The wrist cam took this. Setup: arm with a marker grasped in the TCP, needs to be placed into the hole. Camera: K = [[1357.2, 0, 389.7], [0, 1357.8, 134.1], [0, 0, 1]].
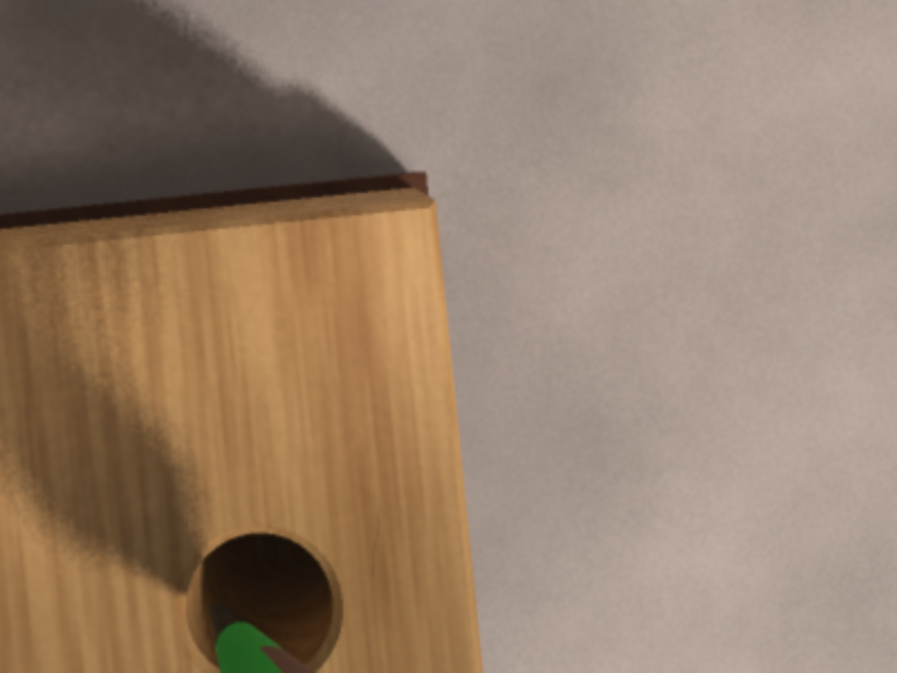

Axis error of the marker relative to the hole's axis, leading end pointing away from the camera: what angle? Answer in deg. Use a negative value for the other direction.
0
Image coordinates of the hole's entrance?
(258, 610)
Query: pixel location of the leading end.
(215, 608)
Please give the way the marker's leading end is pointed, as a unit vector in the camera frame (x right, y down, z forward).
[-0.38, -0.10, 0.92]
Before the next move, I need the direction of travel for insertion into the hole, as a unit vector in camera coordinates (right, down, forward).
[-0.01, 0.02, 1.00]
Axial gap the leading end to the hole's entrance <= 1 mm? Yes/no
Yes
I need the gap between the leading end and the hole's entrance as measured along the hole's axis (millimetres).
0.4
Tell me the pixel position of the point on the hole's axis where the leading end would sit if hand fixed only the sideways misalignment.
(258, 611)
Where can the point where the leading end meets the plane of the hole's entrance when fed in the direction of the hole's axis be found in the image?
(216, 607)
